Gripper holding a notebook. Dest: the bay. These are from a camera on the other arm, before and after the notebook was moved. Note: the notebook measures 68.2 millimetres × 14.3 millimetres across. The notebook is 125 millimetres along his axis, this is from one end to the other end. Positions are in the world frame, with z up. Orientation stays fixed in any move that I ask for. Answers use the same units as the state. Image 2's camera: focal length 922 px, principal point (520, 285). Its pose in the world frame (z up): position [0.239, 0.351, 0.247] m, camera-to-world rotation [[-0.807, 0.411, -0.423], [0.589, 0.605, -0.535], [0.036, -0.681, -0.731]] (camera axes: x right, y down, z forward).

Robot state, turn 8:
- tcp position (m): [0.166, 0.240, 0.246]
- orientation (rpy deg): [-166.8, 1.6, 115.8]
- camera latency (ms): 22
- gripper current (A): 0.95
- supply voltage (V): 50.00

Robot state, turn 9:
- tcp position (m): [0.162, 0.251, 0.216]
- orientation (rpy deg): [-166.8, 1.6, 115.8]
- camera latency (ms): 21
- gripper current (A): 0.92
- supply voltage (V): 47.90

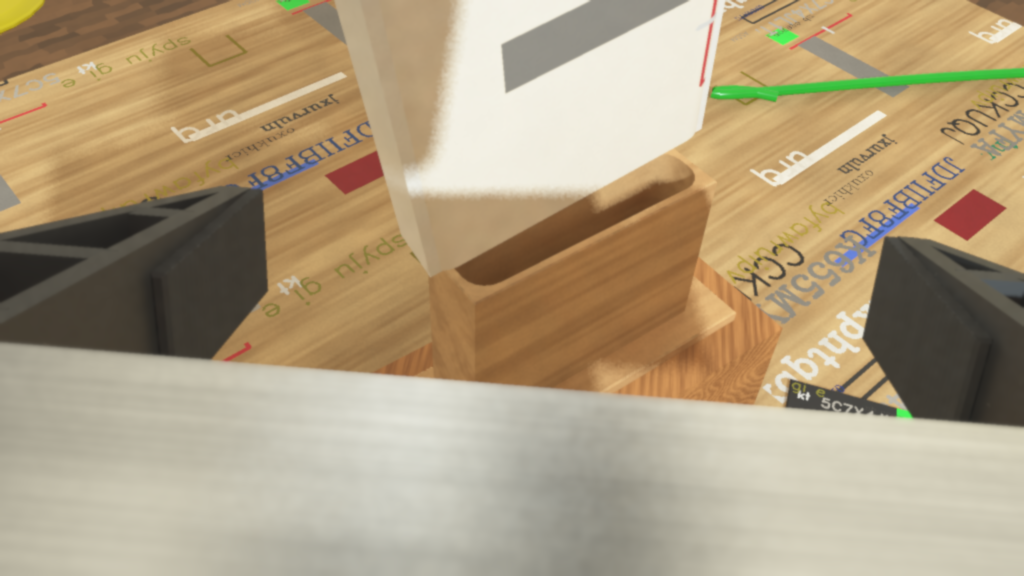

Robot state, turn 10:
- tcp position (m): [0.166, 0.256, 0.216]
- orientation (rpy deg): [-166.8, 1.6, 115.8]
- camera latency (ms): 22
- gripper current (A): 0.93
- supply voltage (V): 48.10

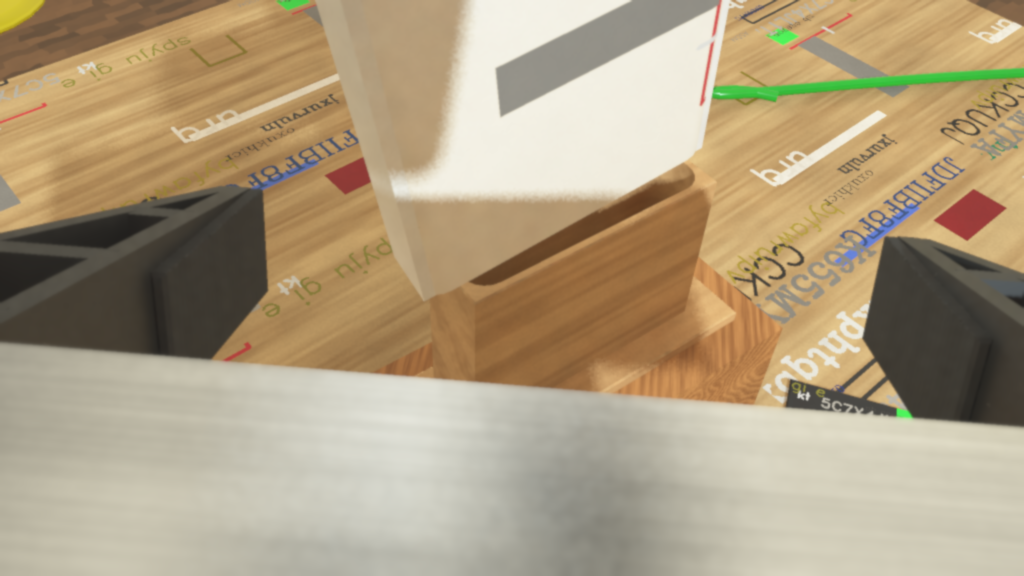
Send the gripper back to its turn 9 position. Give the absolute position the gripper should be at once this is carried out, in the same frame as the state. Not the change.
[0.162, 0.251, 0.216]

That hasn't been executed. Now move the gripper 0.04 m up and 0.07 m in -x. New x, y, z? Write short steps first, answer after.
Now at [0.166, 0.256, 0.216]
Move by [-0.070, 0.000, 0.040]
x: 0.166 - 0.070 = 0.096
y: 0.256 + 0.000 = 0.256
z: 0.216 + 0.040 = 0.256
Answer: [0.096, 0.256, 0.256]
